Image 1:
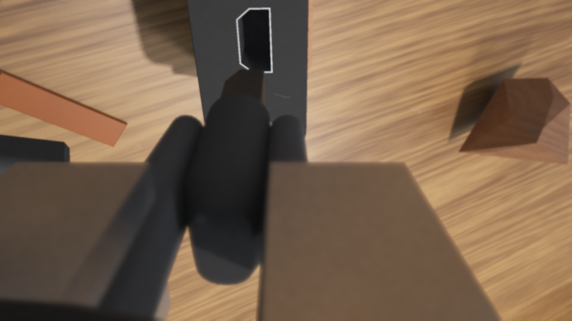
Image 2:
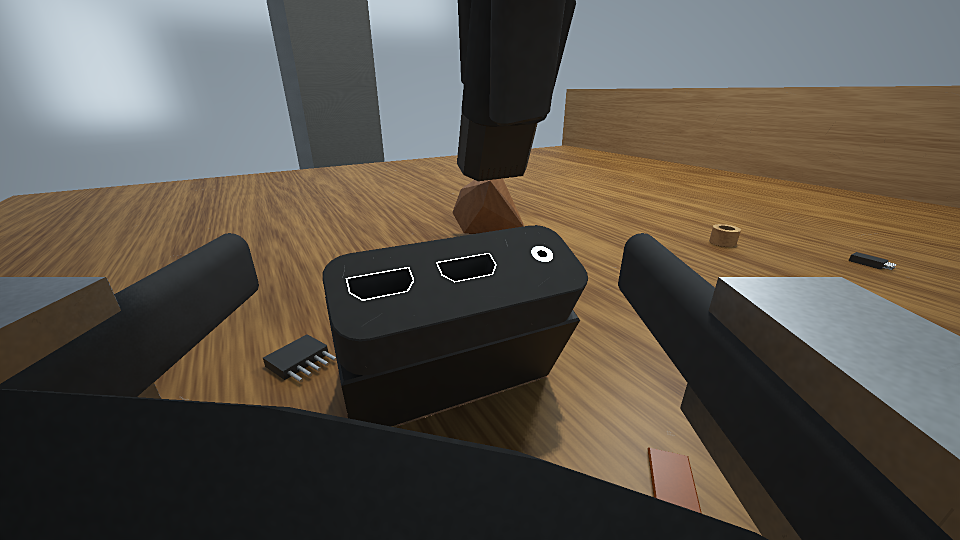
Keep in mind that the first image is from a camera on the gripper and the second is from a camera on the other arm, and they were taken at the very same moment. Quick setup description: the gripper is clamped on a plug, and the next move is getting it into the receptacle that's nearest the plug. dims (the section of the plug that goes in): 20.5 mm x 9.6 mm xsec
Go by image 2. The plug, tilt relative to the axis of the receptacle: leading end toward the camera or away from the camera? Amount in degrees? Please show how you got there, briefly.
If it were straight, the plug would be seen about 59° from end-on
It's seen about 58° from end-on
Its tail end leans 59 - 58 = 1° toward the camera, so its leading end points away from the camera
=> Away, 1 degree

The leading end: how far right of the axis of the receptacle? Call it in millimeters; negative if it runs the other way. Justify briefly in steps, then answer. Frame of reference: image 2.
Leading end at (494, 170), receptacle at (468, 267)
Gap along the axis ≈ 41.7 mm
Pushed straight in, it lands at (473, 266)
Its miss has a component of 4.9 px right
Scale that way ≈ 2.67 px/mm
Offset = 4.9 / 2.67 = 1.8 mm
=> 1.8

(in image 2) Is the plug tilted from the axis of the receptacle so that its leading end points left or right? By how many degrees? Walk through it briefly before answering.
Leading end at (494, 170)
10 mm back along its center line: (500, 138)
If it were straight, that would be at (501, 138)
The difference has a component of 1.1 px left
At about 3.6 px/mm, that's 1.1 / 3.6 = 0.3 mm
Its tail end leans asin(0.3 / 10) = 2° that way, so its leading end points right
=> Right, 2 degrees

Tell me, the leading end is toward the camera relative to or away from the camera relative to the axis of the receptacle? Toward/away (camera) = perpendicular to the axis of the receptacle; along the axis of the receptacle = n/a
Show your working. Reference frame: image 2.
Image 2: leading end at (494, 170), receptacle at (468, 267)
Image 1: leading end at (246, 107), receptacle at (254, 41)
Let g be the gap along the axis, d the offset away from image 2's camera, and s the offset to the right in image 2
s ≈ 1.8 mm
In image 2 it looks 29.9 mm out along the axis: 0.7 g + 0.71 d - 0.01 s = 29.9
In image 1 it looks 0.3 mm across the axis (right is positive): 0.95 d - 0.32 s = 0.3
Solving: g = 41.8 mm, d = 0.9 mm
=> Away

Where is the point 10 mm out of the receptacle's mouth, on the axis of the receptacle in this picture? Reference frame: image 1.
(253, 53)

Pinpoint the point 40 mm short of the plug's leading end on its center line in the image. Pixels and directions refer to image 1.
(229, 210)

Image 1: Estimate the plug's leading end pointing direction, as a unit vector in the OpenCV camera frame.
[0.00, -0.54, 0.84]

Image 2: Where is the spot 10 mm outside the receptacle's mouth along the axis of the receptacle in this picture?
(472, 248)

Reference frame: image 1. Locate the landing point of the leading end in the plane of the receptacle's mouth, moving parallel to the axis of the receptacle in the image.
(254, 48)
